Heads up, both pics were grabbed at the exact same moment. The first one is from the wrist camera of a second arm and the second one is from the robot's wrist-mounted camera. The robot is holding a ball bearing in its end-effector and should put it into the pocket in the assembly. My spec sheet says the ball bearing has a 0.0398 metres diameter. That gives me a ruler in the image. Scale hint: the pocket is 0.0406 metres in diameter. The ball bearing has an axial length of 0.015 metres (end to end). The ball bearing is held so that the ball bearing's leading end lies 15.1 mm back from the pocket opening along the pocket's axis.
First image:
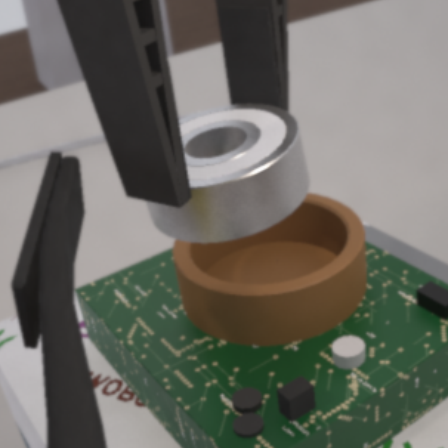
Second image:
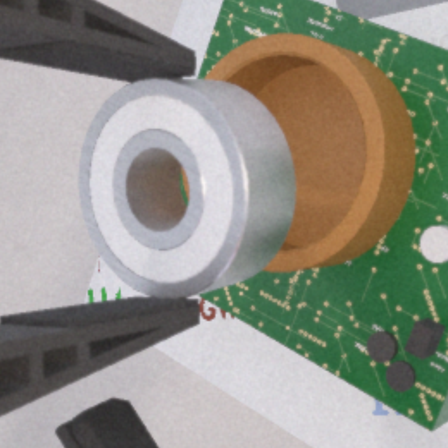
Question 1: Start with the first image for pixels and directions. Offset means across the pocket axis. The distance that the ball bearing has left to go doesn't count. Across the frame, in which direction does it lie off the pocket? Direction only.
left
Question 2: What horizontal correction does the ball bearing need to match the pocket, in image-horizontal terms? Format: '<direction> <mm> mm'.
right 8 mm
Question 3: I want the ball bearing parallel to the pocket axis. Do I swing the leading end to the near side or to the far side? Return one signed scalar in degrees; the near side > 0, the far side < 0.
+3
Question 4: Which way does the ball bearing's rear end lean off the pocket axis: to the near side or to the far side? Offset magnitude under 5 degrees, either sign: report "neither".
neither
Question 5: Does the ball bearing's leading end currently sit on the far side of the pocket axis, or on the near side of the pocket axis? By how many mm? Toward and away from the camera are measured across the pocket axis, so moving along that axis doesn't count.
Near side, 2 mm
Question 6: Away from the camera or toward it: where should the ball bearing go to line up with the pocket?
Away from it
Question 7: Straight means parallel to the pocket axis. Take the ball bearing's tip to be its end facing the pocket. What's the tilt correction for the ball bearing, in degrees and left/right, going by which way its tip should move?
6° left
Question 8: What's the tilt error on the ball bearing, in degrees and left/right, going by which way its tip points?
6° right
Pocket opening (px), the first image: [267, 236]
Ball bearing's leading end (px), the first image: [229, 193]
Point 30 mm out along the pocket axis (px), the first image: [254, 129]
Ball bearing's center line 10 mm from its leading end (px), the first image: [219, 158]
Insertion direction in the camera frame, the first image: [0.15, 0.93, 0.33]
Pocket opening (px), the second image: [275, 152]
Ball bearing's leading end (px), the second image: [209, 183]
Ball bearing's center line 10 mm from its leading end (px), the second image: [174, 187]
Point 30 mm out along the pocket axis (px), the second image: [182, 143]
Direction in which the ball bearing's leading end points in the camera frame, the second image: [0.48, -0.10, 0.87]
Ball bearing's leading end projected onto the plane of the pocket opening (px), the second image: [254, 185]
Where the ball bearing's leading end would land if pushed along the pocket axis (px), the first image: [237, 245]
